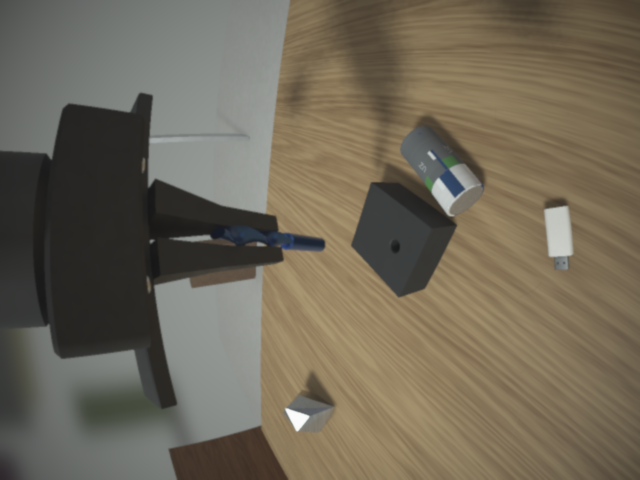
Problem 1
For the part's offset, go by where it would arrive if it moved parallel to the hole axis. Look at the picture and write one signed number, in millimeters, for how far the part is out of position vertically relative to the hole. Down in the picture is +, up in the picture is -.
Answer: -7.4 mm

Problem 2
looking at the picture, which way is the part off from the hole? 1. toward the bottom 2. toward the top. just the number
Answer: 2

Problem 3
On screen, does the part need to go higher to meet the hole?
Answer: No

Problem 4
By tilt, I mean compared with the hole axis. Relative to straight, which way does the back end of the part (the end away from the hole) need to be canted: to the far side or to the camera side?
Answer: Far side

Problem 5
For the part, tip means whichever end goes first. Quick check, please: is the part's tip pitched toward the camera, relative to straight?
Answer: No

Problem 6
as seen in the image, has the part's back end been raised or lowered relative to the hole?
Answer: it's been raised.

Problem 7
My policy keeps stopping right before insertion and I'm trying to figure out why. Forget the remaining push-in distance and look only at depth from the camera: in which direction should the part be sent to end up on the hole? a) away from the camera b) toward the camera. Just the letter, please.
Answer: b
